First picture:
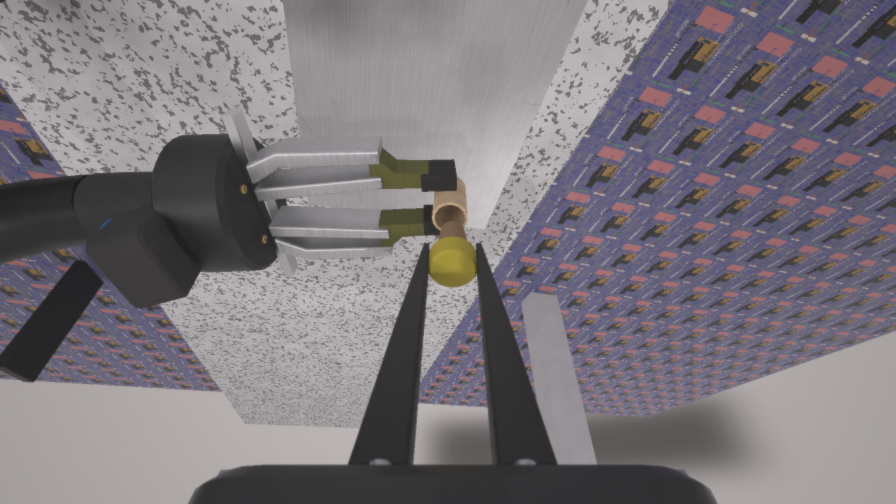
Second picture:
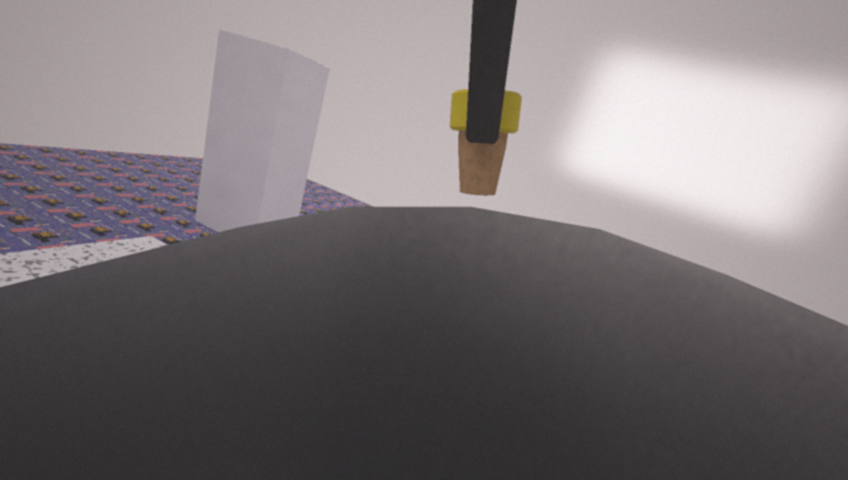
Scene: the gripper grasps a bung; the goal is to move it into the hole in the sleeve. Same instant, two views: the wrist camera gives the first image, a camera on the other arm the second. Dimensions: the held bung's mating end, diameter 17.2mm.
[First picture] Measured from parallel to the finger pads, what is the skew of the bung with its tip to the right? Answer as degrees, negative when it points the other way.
0

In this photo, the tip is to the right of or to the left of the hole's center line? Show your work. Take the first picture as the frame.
Tip at x=452, y=231, hole at x=449, y=218
Gap along the axis ≈ 9.6 mm
Pushed straight in, it lands at x=452, y=222
Its miss has a component of 2.8 px to the right
Scale that way ≈ 1.73 px/mm
Offset = 2.8 / 1.73 = 1.6 mm
Answer: Right

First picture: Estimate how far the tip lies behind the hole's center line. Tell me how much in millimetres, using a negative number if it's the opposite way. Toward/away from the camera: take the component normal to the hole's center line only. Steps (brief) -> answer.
The first picture: tip at x=452, y=231, hole at x=449, y=218
The second picture: tip at x=477, y=193, hole at x=468, y=218
Let g be the gap along the axis, d the offset away from the first picture's camera, and s the offset to the right in the first picture
s ≈ 1.6 mm
In the first picture it looks 7.1 mm out along the axis: 0.53 g + 0.85 d - 0.01 s = 7.1
In the second picture it looks 9.7 mm out along the axis: 0.98 g + 0.2 s = 9.7
Solving: g = 9.6 mm, d = 2.4 mm
Answer: 2.4
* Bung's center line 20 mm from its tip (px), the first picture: x=452, y=252
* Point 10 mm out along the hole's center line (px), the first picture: x=449, y=228
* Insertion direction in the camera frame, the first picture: [0.00, -0.62, 0.79]
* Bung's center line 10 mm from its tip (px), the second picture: x=480, y=165
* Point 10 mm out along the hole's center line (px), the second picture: x=471, y=192
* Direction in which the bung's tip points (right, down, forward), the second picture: [-0.05, 0.96, 0.29]
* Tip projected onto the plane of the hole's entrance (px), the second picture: x=475, y=218
